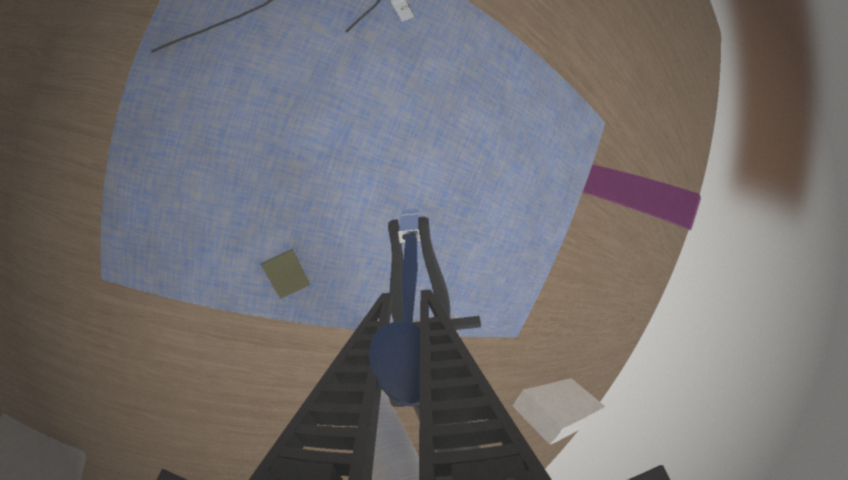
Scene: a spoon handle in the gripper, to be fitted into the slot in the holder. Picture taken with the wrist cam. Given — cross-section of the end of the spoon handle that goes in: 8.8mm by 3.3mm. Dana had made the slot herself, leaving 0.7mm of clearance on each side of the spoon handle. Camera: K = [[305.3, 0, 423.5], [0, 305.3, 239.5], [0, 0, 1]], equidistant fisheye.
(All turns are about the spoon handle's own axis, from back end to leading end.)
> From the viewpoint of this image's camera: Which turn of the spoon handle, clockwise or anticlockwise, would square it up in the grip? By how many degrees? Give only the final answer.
26 deg anticlockwise
